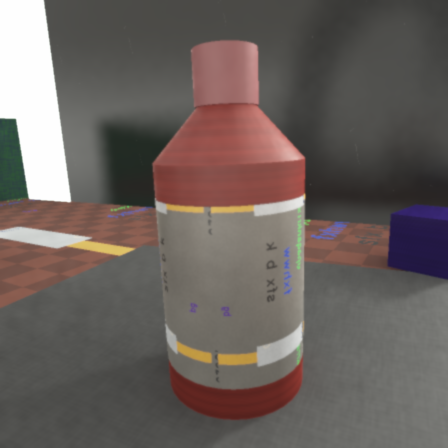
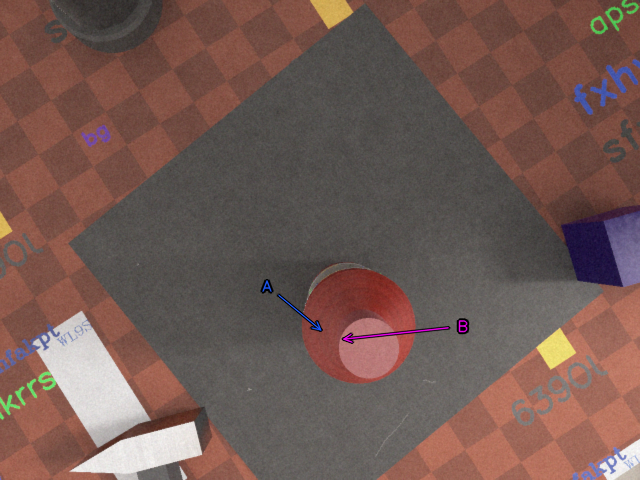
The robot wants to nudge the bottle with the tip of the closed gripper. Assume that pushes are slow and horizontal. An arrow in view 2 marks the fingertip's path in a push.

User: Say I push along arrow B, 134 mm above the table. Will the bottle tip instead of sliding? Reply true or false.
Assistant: true
